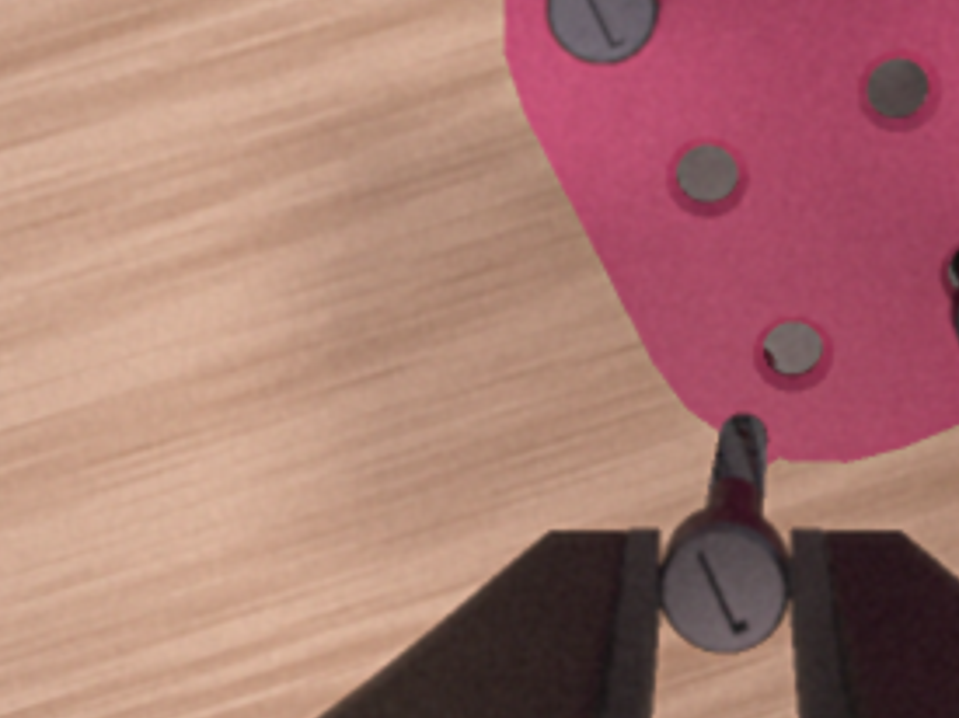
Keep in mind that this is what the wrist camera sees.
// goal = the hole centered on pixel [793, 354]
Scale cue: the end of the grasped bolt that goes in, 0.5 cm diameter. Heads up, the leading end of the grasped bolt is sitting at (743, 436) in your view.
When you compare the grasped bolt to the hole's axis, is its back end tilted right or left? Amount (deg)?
left, 2°
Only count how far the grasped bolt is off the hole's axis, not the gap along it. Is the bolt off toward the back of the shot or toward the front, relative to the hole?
Toward the back
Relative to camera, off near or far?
Far
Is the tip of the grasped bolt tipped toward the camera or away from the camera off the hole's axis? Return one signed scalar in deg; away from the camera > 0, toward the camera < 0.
10
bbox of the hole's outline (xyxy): [763, 326, 823, 382]
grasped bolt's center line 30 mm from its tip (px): (726, 564)
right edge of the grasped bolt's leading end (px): (768, 434)
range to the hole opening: 12.7 cm
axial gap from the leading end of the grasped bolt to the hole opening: 3.1 mm
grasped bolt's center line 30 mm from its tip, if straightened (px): (749, 630)
